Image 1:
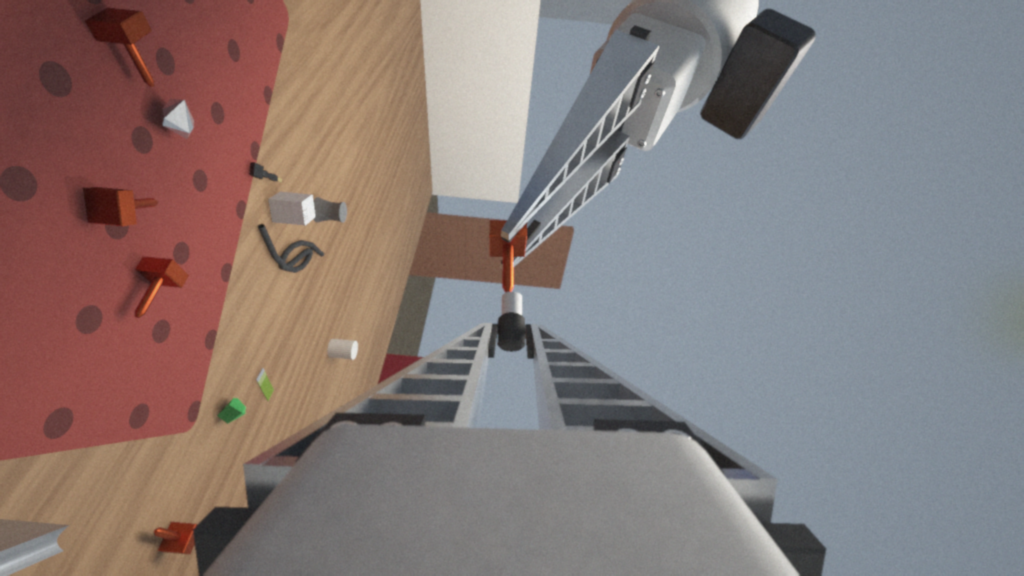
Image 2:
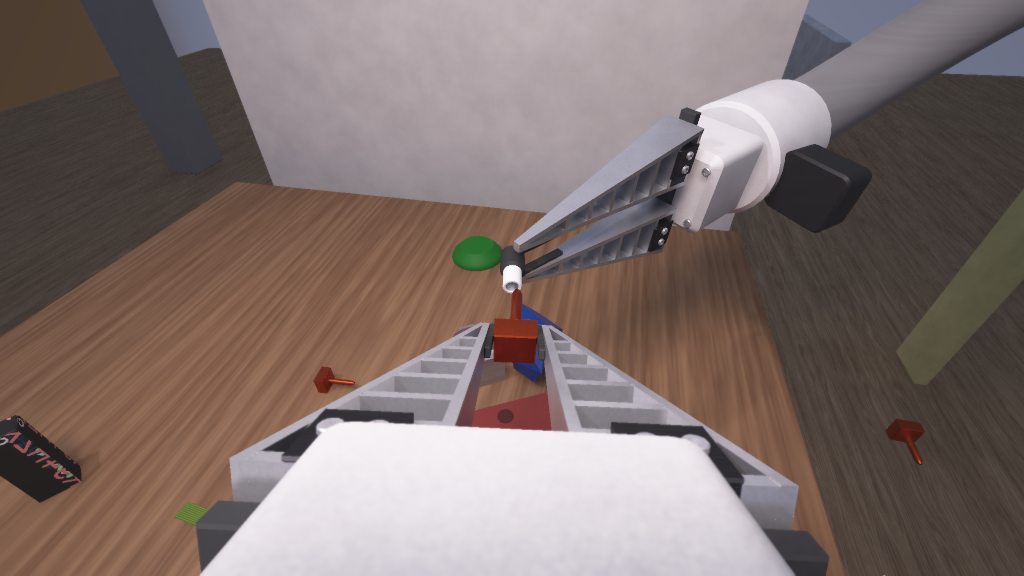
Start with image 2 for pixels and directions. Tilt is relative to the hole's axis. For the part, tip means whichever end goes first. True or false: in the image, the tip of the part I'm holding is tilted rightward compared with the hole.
True
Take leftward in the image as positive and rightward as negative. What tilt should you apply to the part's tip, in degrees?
1.6°
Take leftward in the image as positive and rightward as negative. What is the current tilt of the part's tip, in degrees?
-1.6°
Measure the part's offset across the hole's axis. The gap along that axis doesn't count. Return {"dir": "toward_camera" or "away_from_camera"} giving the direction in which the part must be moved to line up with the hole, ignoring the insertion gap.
{"dir": "toward_camera"}
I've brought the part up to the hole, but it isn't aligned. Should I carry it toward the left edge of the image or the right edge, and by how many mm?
The left edge, 2 mm
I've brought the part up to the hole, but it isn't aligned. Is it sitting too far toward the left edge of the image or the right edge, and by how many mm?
The right edge, 2 mm
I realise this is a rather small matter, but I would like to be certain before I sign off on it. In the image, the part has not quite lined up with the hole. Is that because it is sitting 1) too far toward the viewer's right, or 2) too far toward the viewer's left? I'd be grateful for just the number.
1
